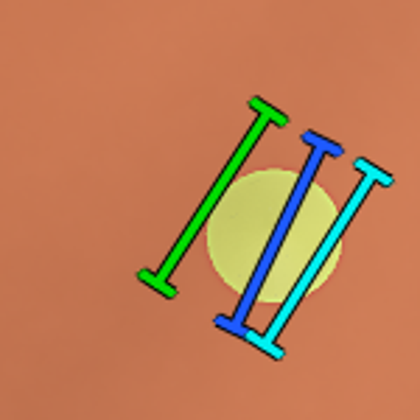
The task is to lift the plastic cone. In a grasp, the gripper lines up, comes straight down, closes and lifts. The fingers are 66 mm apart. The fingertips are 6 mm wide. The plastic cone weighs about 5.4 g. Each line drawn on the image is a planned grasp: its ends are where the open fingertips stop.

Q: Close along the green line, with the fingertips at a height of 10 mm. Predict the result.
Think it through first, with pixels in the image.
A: Open fingertips: [157, 283] and [268, 111]
Way in: clear.
Between the pads: nothing. They close 9 mm short of it.
Answer: The fingers miss it, and close on air.
